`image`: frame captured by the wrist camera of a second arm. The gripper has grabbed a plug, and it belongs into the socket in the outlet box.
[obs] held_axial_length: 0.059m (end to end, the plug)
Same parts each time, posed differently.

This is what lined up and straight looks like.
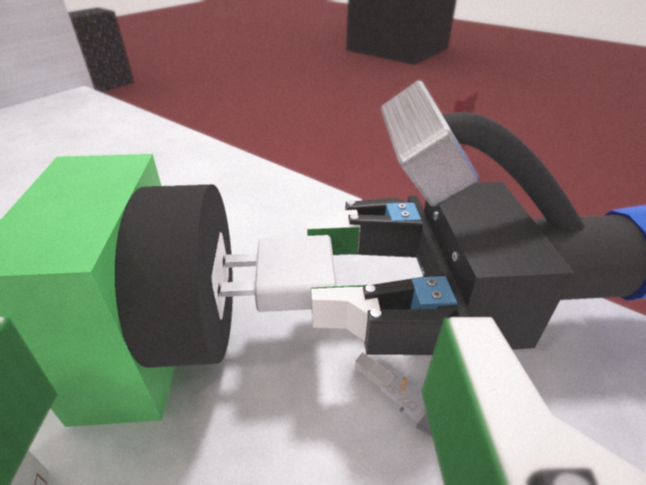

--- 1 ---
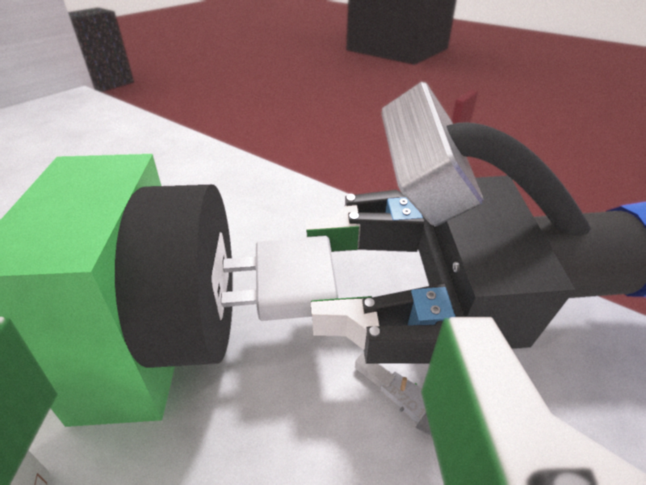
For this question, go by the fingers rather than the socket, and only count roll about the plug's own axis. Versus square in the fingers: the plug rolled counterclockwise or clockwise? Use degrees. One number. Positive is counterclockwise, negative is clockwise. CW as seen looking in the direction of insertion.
0
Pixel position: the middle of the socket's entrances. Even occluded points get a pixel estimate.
x=221, y=275

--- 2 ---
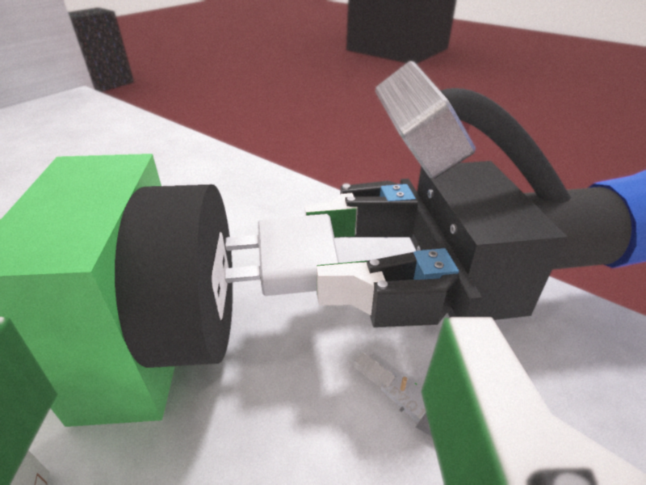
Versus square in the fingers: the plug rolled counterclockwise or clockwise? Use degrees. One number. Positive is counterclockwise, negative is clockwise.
+10
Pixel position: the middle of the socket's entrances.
x=221, y=275

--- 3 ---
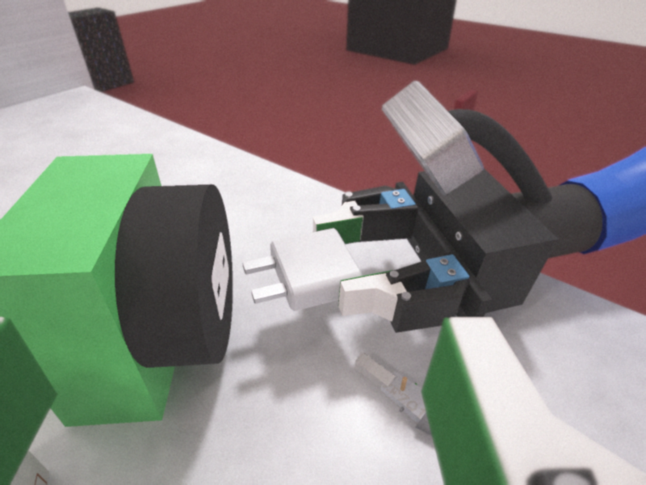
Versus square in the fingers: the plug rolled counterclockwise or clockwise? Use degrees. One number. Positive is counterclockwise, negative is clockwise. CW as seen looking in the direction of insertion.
0
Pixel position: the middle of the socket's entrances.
x=221, y=275
